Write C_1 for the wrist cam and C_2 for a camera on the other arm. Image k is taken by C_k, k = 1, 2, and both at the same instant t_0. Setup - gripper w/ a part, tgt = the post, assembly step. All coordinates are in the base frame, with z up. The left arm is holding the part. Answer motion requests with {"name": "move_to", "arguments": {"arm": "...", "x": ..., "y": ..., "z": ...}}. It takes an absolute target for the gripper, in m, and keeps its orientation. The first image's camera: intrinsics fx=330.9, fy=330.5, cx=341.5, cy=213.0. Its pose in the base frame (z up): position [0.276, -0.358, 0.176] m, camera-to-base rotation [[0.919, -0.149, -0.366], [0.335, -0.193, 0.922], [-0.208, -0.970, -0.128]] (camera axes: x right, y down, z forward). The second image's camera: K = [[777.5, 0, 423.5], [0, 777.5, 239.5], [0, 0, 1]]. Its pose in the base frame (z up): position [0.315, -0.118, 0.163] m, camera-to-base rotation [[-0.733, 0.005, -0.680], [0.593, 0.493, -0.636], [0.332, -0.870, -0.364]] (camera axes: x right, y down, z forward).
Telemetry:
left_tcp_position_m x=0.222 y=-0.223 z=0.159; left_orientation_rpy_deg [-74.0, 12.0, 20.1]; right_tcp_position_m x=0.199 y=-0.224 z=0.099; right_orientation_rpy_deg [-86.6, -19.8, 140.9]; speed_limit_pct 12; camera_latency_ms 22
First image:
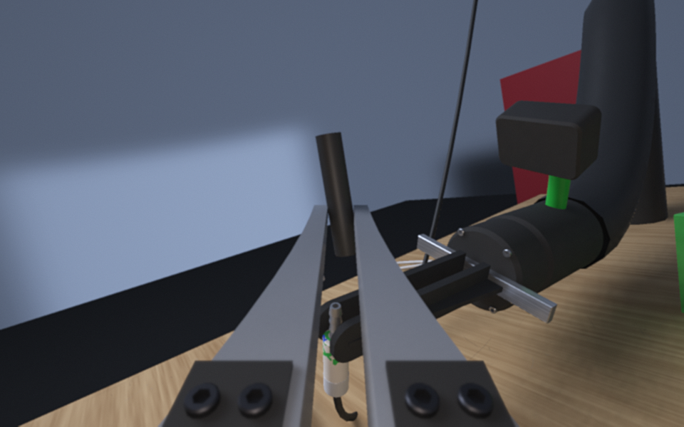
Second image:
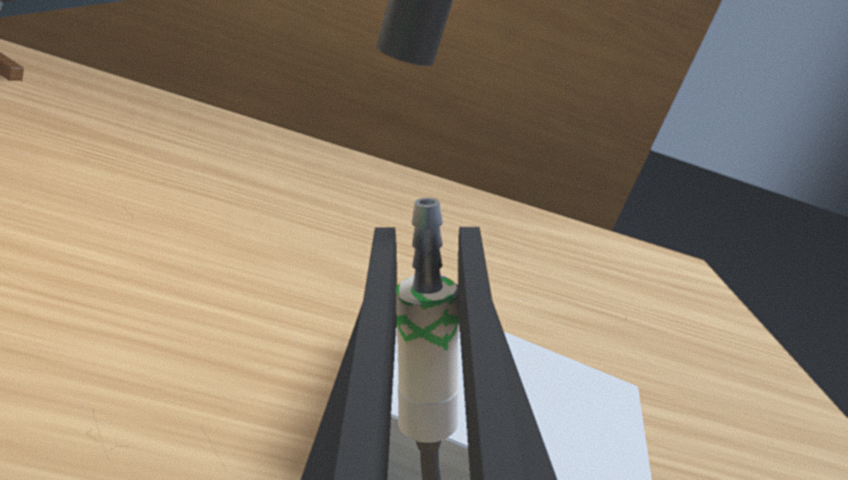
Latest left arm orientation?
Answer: [-74.0, 12.0, 20.1]
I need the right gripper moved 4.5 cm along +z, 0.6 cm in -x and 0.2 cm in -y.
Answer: {"name": "move_to", "arguments": {"arm": "right", "x": 0.193, "y": -0.226, "z": 0.144}}
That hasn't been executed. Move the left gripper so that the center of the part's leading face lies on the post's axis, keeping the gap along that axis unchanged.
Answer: {"name": "move_to", "arguments": {"arm": "left", "x": 0.217, "y": -0.224, "z": 0.160}}
